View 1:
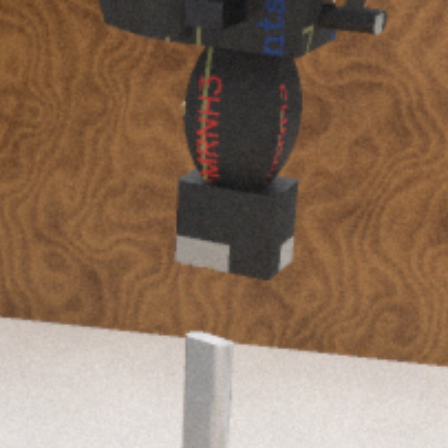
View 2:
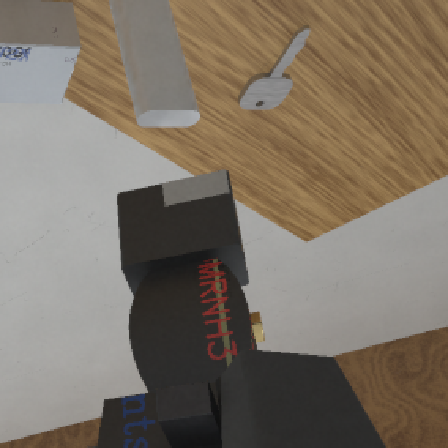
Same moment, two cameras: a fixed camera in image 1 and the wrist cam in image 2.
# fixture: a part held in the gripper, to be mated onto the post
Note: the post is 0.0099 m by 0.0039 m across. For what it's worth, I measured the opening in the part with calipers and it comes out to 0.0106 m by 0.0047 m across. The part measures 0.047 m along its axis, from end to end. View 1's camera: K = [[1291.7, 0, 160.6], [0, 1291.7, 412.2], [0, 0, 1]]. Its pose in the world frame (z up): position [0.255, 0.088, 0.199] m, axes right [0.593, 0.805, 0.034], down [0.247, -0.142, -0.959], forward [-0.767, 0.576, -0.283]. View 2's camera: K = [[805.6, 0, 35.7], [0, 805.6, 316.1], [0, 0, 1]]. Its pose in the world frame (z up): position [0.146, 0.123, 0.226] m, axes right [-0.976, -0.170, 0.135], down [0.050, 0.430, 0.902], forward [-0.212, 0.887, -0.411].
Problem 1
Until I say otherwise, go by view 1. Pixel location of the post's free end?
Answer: (209, 338)

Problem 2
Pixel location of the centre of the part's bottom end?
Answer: (233, 261)

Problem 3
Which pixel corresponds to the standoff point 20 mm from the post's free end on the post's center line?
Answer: (215, 212)

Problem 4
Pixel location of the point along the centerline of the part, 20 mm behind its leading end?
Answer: (241, 137)

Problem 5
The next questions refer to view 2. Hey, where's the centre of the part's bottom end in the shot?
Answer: (177, 202)

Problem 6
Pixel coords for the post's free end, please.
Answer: (168, 119)

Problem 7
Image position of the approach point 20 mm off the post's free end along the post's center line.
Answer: (197, 234)

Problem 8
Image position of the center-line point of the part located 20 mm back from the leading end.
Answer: (191, 316)

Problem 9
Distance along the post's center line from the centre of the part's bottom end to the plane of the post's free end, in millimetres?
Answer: 12.0 mm

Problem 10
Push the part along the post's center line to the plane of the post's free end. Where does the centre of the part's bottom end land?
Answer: (161, 136)

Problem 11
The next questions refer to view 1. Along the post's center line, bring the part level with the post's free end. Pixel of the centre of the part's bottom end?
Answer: (229, 335)

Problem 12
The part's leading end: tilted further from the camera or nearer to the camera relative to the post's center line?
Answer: further

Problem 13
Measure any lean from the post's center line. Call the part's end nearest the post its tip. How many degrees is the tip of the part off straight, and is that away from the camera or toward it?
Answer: 11°, away from the camera

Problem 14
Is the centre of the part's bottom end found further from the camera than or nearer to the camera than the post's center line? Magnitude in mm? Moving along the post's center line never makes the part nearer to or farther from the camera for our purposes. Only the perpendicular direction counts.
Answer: further, 2.8 mm

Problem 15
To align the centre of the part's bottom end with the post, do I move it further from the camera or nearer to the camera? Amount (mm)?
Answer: nearer, 2.8 mm

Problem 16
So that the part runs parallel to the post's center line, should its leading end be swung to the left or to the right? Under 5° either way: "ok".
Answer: ok

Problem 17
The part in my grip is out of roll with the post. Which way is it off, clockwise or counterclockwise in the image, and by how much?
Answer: Counterclockwise, by 28°.

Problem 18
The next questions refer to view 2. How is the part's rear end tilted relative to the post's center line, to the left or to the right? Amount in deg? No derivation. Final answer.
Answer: left, 5°

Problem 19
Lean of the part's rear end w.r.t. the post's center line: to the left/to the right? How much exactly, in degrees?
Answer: left, 5°

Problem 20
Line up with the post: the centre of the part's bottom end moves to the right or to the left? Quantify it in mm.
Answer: right, 1.8 mm

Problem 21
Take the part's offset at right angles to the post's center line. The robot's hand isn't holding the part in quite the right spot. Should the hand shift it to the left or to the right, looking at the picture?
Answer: It should shift it to the right.
